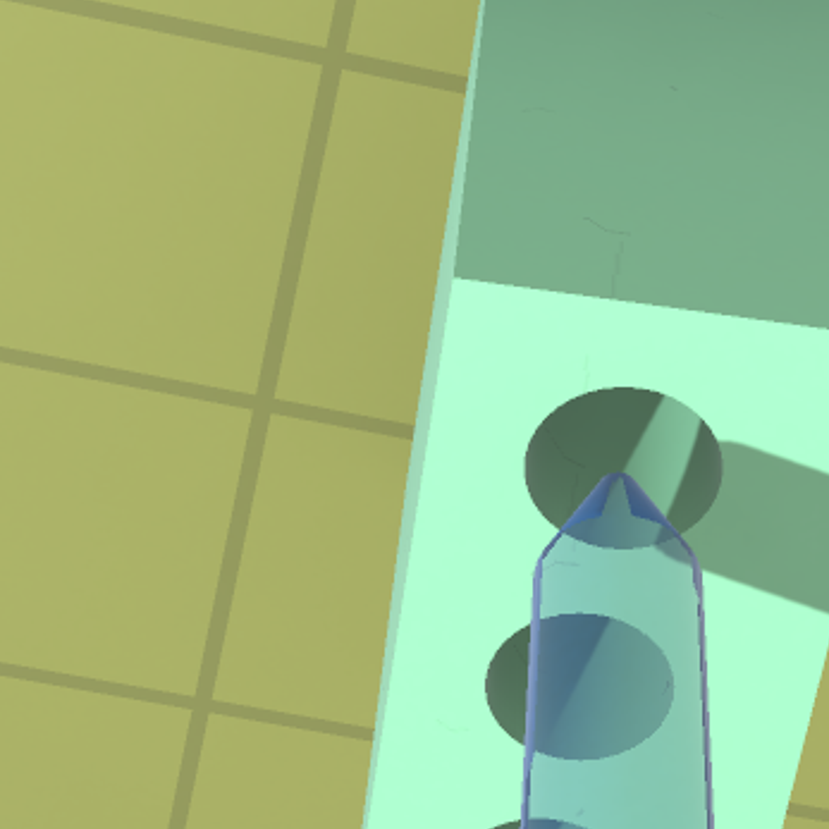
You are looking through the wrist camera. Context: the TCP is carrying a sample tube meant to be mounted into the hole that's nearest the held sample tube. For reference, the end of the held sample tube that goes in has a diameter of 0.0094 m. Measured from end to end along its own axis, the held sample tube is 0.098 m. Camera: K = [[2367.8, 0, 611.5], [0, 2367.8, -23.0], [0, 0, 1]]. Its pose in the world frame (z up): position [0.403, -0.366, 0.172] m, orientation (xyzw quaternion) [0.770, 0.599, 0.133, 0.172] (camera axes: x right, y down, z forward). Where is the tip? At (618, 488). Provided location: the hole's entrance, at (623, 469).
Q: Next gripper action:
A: It's lined up and straight, so guide it straight in.
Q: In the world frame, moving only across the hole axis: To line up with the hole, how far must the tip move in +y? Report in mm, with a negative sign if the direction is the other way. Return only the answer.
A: +0.3
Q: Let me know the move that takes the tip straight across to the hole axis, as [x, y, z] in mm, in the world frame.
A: [-0.1, 0.3, 0.0]
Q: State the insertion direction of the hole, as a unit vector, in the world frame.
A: [0.00, 0.00, -1.00]
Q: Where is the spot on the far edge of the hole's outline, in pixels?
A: (623, 549)
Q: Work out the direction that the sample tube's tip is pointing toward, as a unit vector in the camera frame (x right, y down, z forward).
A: [0.00, -0.43, 0.90]
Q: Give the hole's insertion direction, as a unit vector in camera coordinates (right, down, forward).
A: [0.00, -0.43, 0.90]
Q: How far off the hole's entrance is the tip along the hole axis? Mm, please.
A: 1.6 mm
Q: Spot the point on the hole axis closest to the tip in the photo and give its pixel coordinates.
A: (623, 486)
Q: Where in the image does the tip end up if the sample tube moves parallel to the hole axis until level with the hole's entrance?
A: (618, 471)
